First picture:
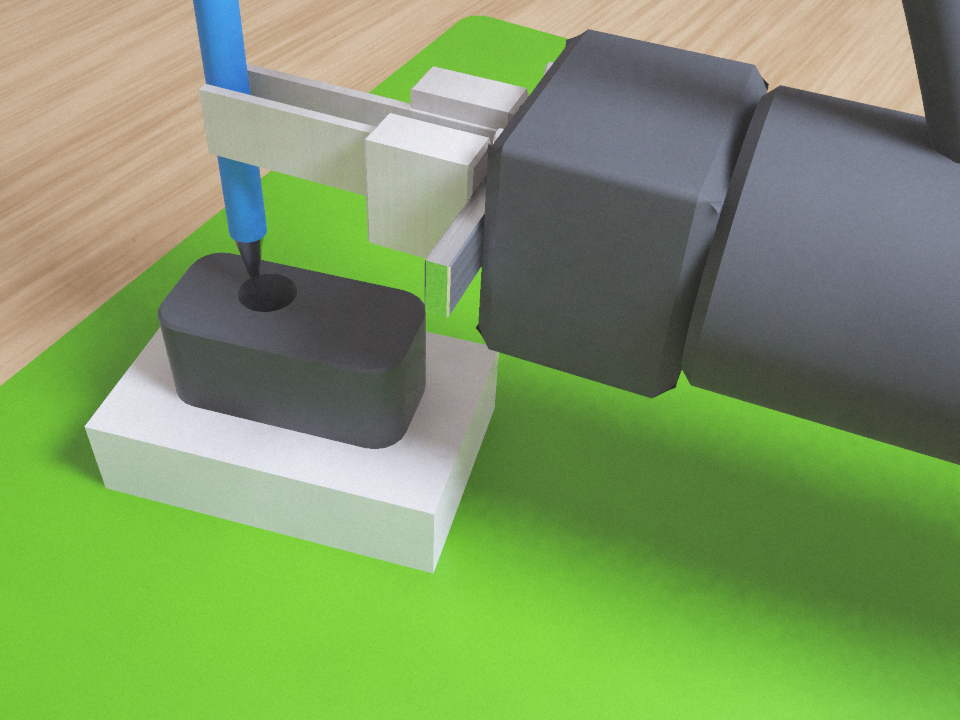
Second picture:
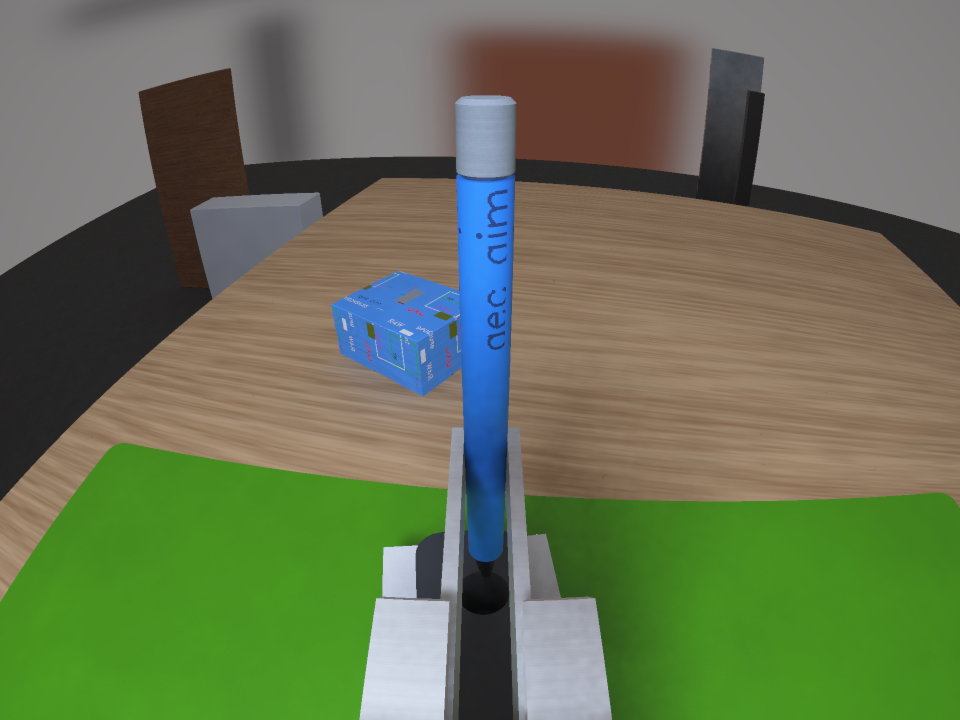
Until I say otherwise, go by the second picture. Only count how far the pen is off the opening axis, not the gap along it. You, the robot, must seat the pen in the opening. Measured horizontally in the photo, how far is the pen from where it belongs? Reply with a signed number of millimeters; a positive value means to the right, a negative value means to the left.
+1 mm
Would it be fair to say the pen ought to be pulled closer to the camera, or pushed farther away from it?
pulled
